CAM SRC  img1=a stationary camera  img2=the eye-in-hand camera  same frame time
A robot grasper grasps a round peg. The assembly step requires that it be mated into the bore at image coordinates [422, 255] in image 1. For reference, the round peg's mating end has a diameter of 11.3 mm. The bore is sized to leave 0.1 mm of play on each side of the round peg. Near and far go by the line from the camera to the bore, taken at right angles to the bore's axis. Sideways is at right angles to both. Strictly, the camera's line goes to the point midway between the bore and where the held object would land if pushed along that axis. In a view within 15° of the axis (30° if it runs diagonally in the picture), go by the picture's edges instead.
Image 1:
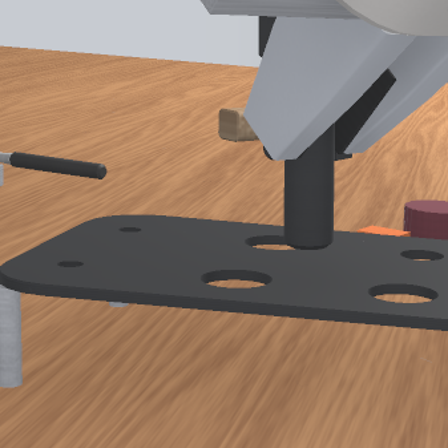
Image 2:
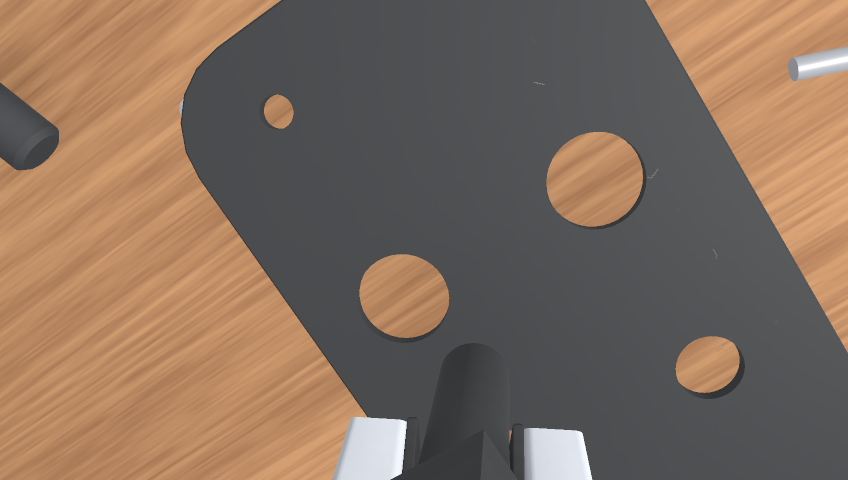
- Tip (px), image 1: [308, 245]
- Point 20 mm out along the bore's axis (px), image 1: [426, 179]
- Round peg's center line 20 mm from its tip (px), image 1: [309, 160]
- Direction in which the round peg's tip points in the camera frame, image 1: [-0.06, 0.96, 0.26]
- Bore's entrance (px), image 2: [710, 368]
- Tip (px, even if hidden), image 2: [474, 372]
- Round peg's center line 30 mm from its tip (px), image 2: [463, 469]
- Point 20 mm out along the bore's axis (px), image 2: [754, 422]
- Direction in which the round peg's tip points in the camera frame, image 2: [0.12, -0.21, 0.97]
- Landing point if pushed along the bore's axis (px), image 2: [475, 354]
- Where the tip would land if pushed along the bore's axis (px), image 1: [307, 278]
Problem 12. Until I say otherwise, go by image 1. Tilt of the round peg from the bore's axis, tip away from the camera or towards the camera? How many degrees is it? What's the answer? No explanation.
Away, 2°
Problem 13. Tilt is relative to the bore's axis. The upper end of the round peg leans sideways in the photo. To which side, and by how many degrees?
Left, 2°
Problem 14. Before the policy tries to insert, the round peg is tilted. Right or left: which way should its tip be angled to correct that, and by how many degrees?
Left, 2 degrees
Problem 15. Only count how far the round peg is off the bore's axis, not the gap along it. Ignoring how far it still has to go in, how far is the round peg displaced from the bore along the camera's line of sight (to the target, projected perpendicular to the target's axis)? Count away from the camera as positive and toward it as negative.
-29.5 mm
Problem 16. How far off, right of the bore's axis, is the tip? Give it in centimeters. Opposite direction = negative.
-2.78
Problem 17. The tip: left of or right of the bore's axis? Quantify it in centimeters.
Left, 2.78 cm
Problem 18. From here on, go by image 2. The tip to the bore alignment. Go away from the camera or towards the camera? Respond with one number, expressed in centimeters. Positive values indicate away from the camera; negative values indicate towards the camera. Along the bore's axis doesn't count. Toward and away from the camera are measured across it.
1.71
